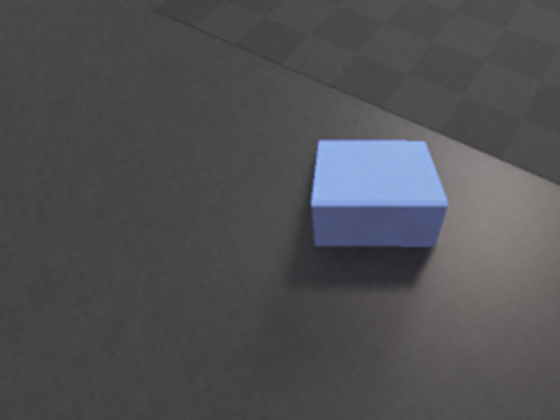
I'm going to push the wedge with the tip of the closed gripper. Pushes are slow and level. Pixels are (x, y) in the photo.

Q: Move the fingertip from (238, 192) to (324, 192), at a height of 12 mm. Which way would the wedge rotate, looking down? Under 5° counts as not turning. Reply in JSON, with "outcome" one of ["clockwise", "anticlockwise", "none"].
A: {"outcome": "none"}
